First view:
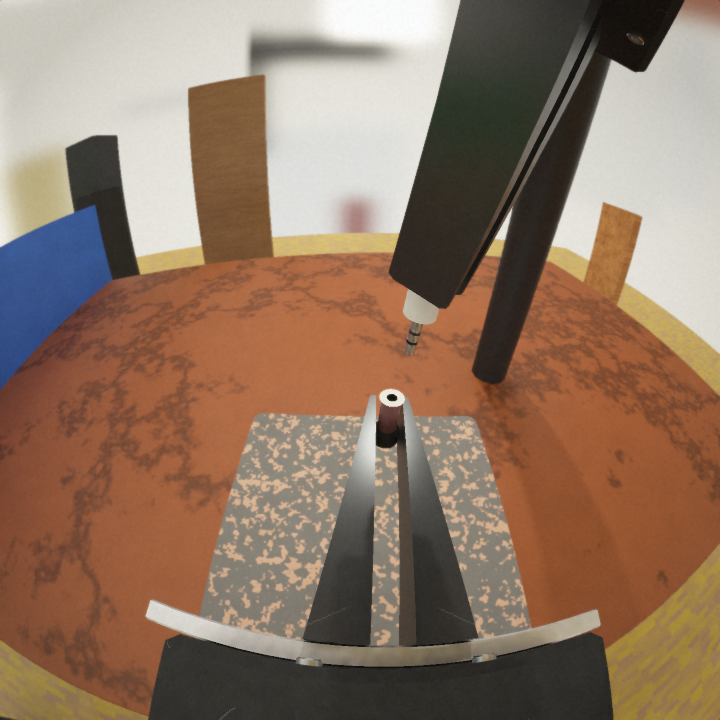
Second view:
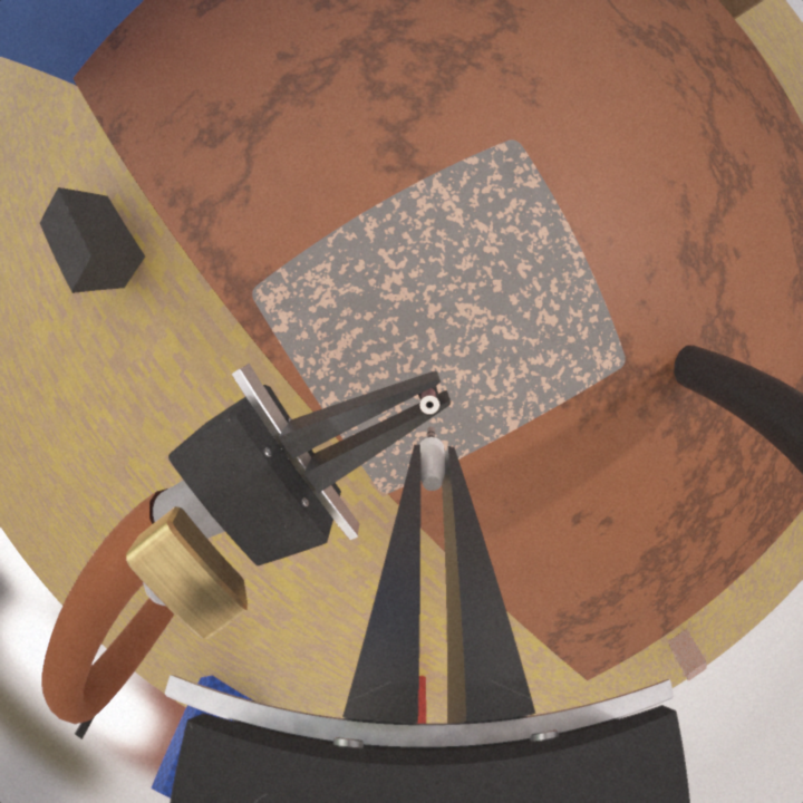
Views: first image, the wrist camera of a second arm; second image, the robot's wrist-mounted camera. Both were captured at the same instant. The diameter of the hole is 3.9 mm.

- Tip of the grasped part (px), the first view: (408, 352)
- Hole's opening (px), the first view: (392, 397)
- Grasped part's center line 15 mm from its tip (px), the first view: (420, 311)
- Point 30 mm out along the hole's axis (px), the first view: (404, 322)
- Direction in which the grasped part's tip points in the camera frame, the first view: [-0.13, 0.75, 0.65]
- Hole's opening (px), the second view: (429, 404)
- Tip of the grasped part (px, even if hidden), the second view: (430, 429)
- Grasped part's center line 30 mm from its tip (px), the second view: (431, 473)
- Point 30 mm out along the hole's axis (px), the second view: (433, 432)
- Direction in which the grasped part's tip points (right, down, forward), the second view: [0.06, -0.44, 0.90]
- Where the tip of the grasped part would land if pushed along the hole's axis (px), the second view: (428, 410)
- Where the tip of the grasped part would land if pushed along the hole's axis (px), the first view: (399, 401)
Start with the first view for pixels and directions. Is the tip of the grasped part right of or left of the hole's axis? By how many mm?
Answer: Right, 2.7 mm
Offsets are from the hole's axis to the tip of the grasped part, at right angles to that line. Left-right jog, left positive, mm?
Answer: 2.7 mm
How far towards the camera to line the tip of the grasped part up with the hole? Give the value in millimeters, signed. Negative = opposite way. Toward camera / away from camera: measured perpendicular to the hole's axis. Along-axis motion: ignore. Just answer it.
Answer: -1.4
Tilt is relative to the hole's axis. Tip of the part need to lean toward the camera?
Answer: Yes
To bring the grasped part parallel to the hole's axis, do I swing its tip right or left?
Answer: Right
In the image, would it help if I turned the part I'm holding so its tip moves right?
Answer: Yes
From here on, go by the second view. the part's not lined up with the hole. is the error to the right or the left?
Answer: to the left
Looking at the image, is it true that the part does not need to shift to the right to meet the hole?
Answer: No
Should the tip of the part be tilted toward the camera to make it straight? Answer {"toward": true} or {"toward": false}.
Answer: {"toward": false}
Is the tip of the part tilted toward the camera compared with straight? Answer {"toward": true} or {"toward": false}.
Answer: {"toward": true}
